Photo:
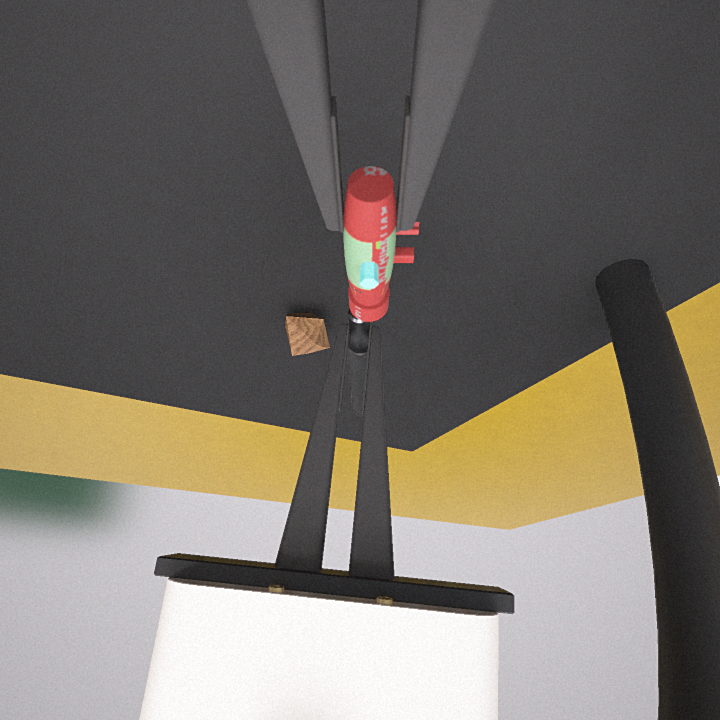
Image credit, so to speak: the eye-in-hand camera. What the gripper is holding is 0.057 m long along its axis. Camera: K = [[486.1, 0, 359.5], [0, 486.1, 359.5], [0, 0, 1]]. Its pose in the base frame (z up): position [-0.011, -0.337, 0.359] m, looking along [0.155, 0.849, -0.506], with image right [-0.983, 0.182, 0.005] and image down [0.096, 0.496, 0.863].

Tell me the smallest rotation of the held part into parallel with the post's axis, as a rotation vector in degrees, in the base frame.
[0, 0, 0]

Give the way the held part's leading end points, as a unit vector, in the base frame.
[0.17, 0.98, -0.14]

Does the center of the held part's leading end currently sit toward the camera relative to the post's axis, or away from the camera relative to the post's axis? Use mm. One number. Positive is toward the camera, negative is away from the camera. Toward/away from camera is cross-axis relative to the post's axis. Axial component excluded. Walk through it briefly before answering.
Leading end at (368, 304), post at (359, 311)
Gap along the axis ≈ 15.9 mm
Pushed straight on, it lands at (368, 325)
Its miss has a component of 13.5 px toward the camera
Scale that way ≈ 2.43 px/mm
Offset = 13.5 / 2.43 = 5.6 mm
Answer: 5.6

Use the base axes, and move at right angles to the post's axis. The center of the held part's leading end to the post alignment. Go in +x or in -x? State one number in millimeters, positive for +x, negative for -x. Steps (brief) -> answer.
Move right ≈ -3.4 mm, along [-0.99, 0.17, 0.00]
Move away from the camera ≈ 5.6 mm, along [-0.02, -0.14, -0.99]
x: -3.4 × -0.99 + 5.6 × -0.02 = 3.3 mm
Answer: 3.3

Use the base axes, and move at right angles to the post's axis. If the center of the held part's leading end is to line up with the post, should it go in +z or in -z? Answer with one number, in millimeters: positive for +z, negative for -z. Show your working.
Move right ≈ -3.4 mm, along [-0.99, 0.17, 0.00]
Move away from the camera ≈ 5.6 mm, along [-0.02, -0.14, -0.99]
z: -3.4 × 0.0 + 5.6 × -0.99 = -5.5 mm
Answer: -5.5

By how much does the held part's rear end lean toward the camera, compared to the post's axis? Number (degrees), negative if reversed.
0

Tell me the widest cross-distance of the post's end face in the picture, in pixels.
17 px

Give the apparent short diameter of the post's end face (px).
15 px

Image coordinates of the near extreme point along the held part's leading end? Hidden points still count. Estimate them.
(369, 322)

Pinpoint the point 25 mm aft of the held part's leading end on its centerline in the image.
(369, 262)

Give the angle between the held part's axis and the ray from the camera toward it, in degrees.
29 degrees

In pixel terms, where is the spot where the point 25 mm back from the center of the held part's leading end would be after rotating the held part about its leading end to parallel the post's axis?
(368, 262)
